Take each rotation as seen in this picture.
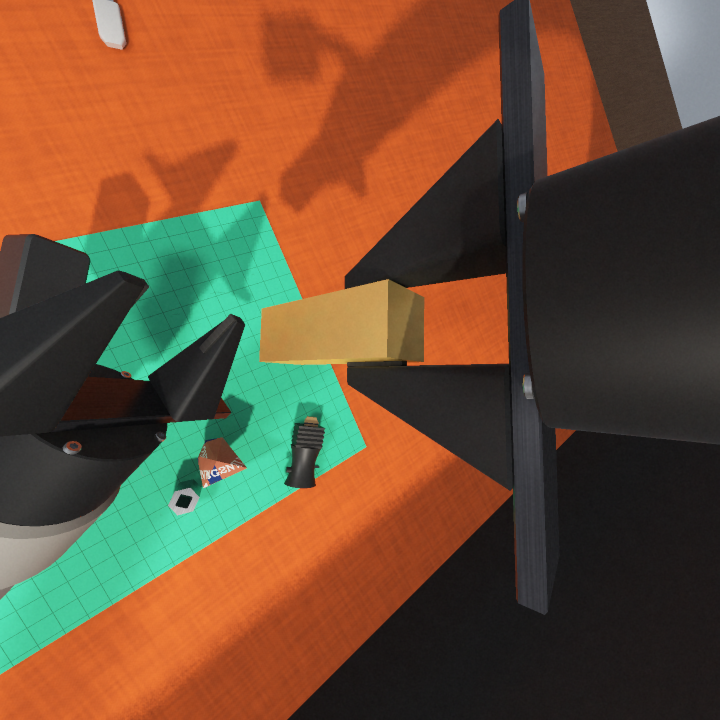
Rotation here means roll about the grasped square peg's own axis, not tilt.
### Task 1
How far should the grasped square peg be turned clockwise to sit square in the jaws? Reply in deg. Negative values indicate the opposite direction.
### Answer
-5
